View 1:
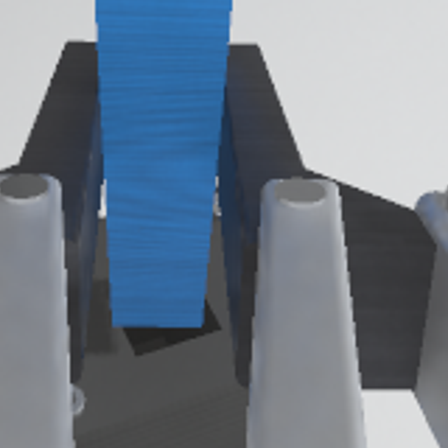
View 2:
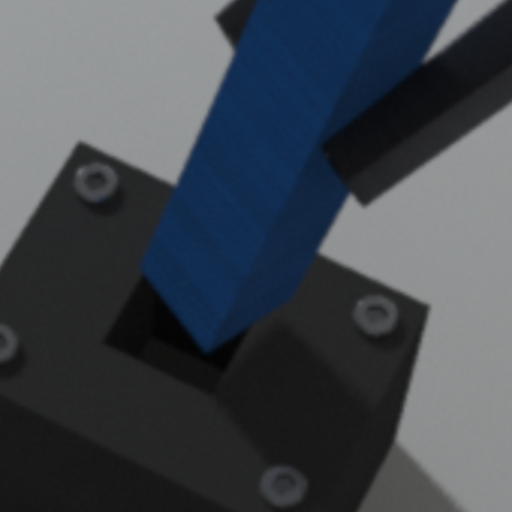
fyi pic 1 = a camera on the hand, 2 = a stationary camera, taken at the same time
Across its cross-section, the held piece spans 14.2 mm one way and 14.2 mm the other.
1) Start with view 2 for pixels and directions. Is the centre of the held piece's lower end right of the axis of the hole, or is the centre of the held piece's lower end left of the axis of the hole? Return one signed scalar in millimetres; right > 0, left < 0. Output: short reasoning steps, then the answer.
Lower end at (215, 283), hole at (184, 320)
Gap along the axis ≈ 9.5 mm
Pushed straight in, it lands at (211, 317)
Its miss has a component of 26.1 px right
Scale that way ≈ 7.65 px/mm
Offset = 26.1 / 7.65 = 3.4 mm
Answer: 3.4
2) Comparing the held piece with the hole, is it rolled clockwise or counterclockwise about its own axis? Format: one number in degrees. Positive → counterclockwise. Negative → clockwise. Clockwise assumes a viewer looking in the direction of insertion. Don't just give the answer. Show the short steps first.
Across its lower end, its midline runs from (181, 241) to (249, 326)
Matched to the hole, that would run from (167, 255) to (263, 311)
So it's rolled about 24° clockwise
Answer: -24
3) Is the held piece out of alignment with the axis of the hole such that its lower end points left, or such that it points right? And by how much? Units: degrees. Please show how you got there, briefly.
Lower end at (215, 283)
50 mm back along its center line: (313, 88)
If it were straight, that would be at (240, 76)
The difference has a component of 73.8 px right
At about 8.86 px/mm, that's 73.8 / 8.86 = 8.3 mm
Its top leans asin(8.3 / 50) = 10° that way, so its lower end points left
Answer: Left, 10 deg
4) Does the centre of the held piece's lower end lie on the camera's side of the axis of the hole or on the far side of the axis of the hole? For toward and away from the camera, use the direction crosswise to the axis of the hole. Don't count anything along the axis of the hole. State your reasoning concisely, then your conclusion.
View 2: lower end at (215, 283), hole at (184, 320)
View 1: lower end at (157, 286), hole at (160, 304)
Let g be the gap along the axis, d the offset away from view 2's camera, and s the offset to the right in view 2
s ≈ 3.4 mm
In view 2 it looks 5.2 mm out along the axis: 0.46 g + 0.89 d - 0.01 s = 5.2
In view 1 it looks 2.7 mm out along the axis: 0.57 g - 0.45 d - 0.68 s = 2.7
Solving: g = 9.5 mm, d = 0.9 mm
Answer: Far side
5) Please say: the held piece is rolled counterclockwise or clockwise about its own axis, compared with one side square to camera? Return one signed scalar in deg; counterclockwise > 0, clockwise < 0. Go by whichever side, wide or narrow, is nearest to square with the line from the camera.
-28
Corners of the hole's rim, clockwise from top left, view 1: (99, 280), (182, 256), (222, 329), (136, 357)
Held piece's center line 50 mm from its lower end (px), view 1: (161, 95)
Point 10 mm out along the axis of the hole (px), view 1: (168, 270)
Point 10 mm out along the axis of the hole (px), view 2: (188, 285)
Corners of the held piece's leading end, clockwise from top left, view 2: (138, 267), (223, 215), (291, 299), (206, 353)
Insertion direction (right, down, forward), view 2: [-0.02, 0.53, 0.85]
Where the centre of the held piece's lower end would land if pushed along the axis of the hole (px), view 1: (150, 319)
